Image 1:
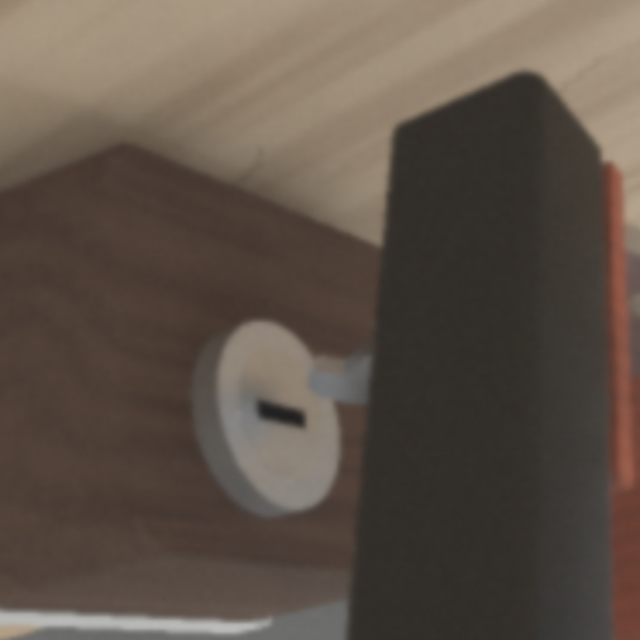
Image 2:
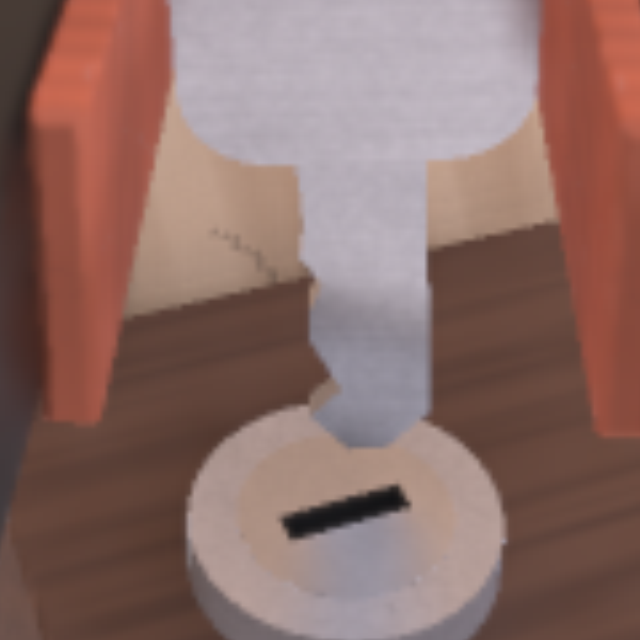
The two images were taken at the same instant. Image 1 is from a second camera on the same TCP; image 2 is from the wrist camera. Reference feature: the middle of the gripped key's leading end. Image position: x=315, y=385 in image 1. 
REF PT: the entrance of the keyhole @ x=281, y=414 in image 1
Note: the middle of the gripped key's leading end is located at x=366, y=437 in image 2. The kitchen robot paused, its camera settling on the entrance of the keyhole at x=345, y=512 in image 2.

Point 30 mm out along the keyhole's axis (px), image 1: x=532, y=339
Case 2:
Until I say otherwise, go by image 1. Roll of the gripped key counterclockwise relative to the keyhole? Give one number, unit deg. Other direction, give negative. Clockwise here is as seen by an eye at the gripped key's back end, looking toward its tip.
-21
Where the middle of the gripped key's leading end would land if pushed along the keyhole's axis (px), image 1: x=293, y=392
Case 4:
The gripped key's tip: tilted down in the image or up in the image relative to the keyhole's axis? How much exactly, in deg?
Up, 1°
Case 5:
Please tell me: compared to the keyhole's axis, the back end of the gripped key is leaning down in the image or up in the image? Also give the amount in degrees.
Down, 1°
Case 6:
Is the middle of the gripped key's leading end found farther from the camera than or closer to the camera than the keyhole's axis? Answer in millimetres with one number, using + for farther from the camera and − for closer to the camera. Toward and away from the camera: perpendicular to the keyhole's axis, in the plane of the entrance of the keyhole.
3.3
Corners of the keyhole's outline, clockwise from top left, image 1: x=255, y=398, x=304, y=410, x=306, y=430, x=257, y=419
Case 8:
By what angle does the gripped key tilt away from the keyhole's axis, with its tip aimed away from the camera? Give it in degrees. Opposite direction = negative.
6
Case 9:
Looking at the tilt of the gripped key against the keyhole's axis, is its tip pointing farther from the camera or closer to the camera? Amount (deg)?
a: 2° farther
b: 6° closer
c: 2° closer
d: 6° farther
d
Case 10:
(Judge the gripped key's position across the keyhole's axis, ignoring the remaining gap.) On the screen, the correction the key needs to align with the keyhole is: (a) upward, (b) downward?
(b) downward
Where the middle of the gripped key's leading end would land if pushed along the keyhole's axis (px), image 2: x=365, y=471
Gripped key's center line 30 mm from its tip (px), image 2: x=356, y=60
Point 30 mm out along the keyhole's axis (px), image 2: x=364, y=112
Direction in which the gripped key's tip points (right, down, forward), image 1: [-0.84, 0.23, 0.50]
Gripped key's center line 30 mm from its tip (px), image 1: x=554, y=319
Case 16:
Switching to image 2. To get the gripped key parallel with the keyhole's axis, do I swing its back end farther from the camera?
Yes
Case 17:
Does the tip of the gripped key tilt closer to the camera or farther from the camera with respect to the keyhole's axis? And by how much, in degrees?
Farther, 5°
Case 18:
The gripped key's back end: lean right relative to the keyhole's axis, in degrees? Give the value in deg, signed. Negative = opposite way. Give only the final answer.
-3
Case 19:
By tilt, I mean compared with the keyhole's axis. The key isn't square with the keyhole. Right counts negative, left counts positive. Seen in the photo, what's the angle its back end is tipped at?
3°
